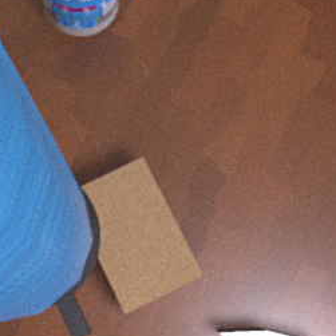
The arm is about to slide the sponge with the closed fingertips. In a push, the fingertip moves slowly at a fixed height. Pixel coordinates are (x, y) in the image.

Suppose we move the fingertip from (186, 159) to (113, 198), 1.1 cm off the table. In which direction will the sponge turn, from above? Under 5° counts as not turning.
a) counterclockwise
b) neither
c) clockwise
a
